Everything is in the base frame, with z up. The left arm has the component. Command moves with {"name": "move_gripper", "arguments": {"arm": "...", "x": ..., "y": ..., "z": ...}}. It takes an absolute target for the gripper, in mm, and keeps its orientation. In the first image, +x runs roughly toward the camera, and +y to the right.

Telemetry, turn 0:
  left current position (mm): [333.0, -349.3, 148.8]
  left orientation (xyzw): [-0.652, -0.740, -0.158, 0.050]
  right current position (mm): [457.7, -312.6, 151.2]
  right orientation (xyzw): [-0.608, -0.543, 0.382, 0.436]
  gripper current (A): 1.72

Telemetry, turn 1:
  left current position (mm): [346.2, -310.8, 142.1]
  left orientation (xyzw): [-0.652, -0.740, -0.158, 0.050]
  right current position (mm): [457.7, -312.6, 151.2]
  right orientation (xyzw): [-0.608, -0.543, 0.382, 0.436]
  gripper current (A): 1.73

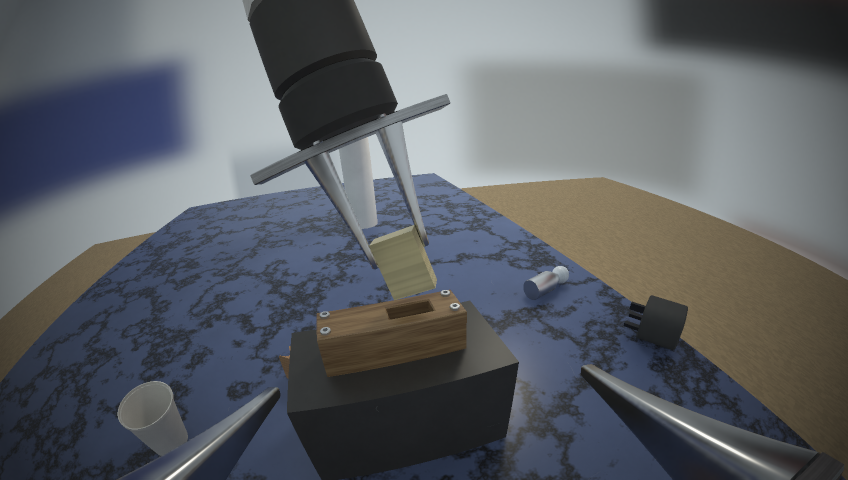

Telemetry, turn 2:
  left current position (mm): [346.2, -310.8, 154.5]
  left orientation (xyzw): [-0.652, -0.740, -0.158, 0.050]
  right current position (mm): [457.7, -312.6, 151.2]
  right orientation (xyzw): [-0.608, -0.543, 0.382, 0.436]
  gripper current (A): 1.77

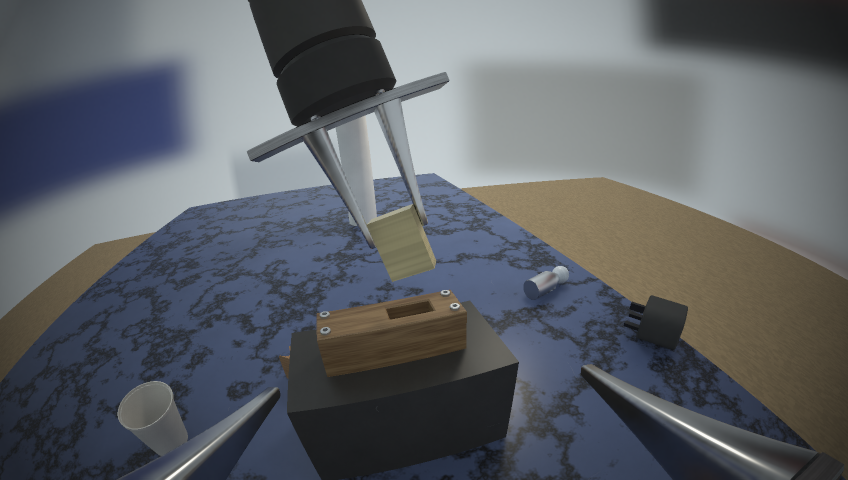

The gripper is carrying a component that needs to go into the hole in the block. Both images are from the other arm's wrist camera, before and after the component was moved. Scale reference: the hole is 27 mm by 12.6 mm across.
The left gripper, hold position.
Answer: {"name": "move_gripper", "arguments": {"arm": "left", "x": 346.2, "y": -310.8, "z": 154.5}}
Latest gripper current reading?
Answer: 1.77 A
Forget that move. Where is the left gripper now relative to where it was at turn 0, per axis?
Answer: [13.2, 38.5, 5.7]
